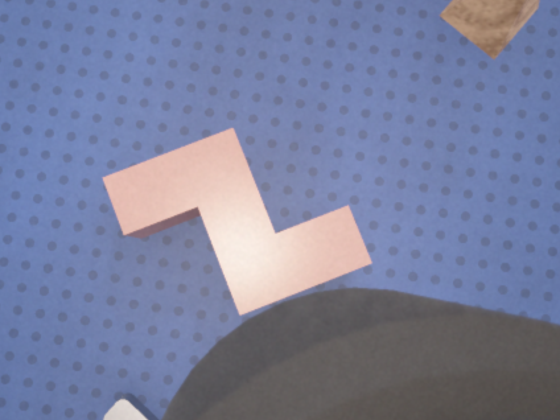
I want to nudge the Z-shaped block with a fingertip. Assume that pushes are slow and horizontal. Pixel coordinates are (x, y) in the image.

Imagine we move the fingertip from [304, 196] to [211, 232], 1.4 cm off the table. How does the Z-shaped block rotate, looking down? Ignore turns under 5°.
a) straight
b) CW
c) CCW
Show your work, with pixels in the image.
In the image, it goes mostly left.
The center of mass is at [236, 223].
The push's line passes through the center of mass.
Pushing left, through the center of mass, slides it with almost no turn.
Answer: a
